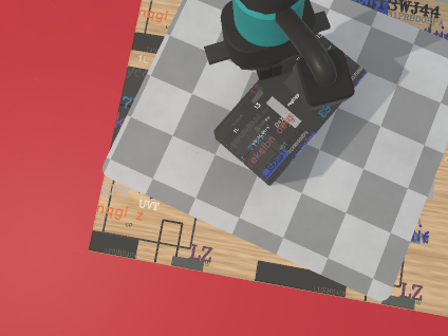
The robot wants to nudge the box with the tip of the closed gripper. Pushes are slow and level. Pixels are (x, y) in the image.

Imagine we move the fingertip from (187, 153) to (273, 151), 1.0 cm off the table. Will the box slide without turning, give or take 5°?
No
